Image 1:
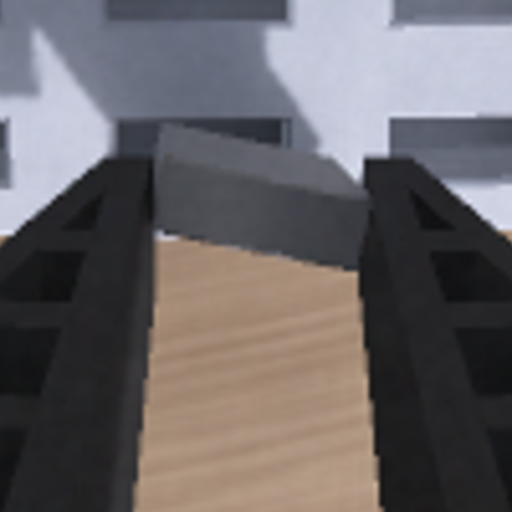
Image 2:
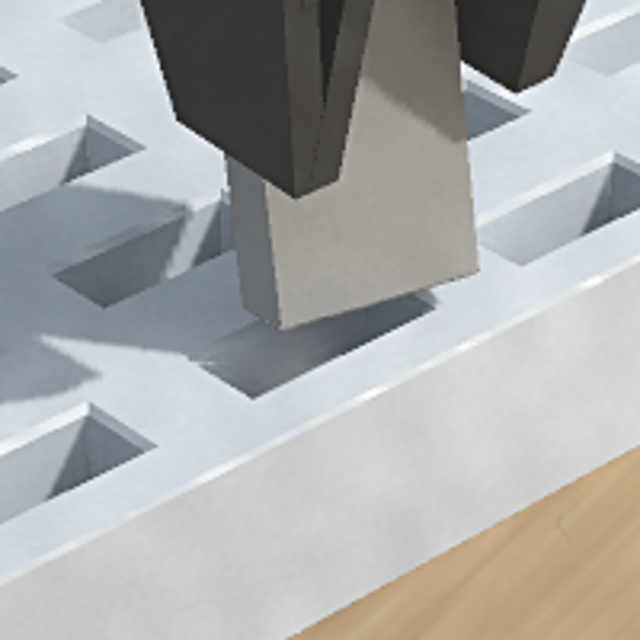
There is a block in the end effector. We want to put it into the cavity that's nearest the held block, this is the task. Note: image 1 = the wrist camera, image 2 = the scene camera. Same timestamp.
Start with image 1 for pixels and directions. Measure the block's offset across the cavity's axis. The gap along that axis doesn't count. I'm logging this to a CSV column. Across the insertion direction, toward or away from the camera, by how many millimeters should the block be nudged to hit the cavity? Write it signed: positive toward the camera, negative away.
0.8

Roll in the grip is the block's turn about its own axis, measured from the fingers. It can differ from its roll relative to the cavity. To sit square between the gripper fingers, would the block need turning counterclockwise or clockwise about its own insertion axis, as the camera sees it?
Counterclockwise

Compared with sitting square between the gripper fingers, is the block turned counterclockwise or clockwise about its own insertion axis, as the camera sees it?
Clockwise

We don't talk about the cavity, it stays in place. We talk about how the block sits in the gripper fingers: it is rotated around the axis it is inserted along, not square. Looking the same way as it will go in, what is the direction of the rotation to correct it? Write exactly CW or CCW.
CCW

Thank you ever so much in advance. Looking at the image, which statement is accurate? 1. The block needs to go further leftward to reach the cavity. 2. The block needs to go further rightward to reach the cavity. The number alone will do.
1

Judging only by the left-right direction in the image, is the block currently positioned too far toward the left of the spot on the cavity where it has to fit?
No

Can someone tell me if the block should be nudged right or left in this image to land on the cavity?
It should be nudged left.

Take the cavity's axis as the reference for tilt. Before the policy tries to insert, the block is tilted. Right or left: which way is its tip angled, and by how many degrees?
Left, 3 degrees

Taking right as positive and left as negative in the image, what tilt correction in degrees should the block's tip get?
3°

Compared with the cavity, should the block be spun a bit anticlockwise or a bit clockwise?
anticlockwise

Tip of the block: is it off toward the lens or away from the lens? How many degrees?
Away from the lens, 13°

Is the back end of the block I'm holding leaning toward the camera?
Yes.

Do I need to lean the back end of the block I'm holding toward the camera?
No.
